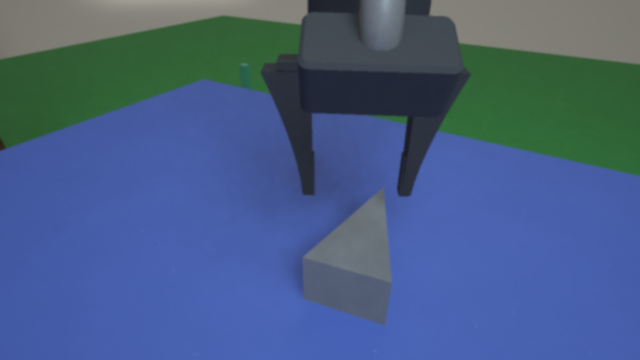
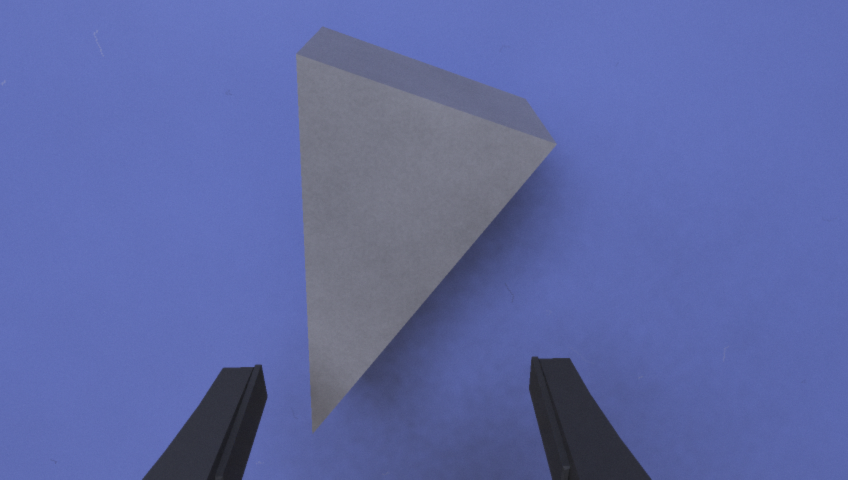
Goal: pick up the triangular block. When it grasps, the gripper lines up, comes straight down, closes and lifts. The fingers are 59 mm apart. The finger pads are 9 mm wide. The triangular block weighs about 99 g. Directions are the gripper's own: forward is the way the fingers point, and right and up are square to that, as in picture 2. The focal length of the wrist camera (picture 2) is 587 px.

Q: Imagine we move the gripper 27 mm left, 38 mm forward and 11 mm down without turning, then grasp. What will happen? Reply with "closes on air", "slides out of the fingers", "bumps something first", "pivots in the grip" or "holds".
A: holds

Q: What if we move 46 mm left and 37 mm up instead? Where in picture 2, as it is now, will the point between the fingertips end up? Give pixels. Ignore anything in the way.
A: (152, 232)
